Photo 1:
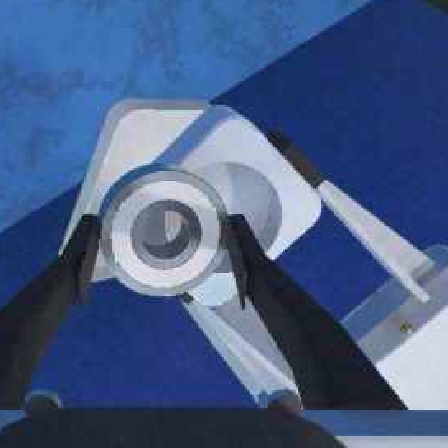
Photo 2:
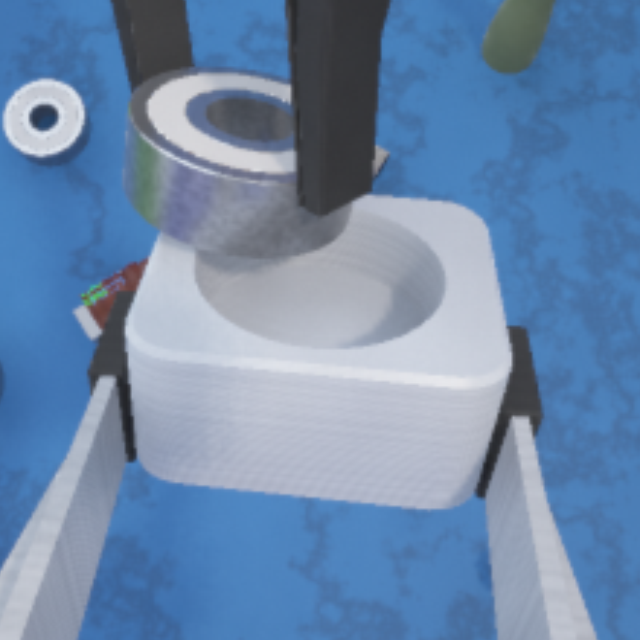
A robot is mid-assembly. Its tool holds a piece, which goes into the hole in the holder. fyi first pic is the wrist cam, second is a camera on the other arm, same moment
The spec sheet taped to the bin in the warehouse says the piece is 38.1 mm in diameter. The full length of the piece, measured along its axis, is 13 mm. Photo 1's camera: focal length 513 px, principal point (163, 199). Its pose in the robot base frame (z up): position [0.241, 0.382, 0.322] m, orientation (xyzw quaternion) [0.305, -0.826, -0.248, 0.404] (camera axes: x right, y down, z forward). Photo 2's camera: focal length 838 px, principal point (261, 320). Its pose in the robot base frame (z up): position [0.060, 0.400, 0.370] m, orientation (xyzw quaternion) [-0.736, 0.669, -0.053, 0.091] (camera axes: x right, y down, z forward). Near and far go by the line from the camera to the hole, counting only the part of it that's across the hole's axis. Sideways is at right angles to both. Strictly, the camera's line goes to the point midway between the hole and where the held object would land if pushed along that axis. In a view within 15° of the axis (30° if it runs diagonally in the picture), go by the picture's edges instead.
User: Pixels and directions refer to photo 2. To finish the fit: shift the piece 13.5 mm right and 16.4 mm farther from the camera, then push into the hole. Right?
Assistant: Not yet. That move goes the wrong way. Swing the piece's back end 8.1 degrees left, pivoting on its leading end. Move the piece 13.5 mm right and 16.4 mm closer to the camera. Then guide it straight in.
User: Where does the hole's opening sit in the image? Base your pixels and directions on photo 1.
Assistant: (223, 219)
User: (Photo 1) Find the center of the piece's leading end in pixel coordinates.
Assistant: (158, 223)
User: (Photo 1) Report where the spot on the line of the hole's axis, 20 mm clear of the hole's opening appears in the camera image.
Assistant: (237, 244)
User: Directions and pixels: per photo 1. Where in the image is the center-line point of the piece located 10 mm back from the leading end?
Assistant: (164, 232)
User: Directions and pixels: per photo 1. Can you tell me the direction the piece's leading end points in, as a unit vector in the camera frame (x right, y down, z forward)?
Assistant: [-0.19, -0.21, 0.96]
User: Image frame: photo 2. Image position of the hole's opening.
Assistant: (319, 267)
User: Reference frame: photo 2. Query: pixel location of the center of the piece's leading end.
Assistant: (238, 190)
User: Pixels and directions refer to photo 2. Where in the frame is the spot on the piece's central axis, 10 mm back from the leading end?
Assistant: (247, 136)
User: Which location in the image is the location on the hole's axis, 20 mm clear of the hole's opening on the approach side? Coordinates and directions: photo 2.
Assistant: (330, 148)
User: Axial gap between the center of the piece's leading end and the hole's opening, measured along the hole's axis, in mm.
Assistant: 3.4 mm
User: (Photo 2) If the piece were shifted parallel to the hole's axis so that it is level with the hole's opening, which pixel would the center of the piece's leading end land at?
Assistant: (238, 207)
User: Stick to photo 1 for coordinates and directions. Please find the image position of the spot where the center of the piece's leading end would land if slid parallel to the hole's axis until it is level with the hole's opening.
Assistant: (157, 219)
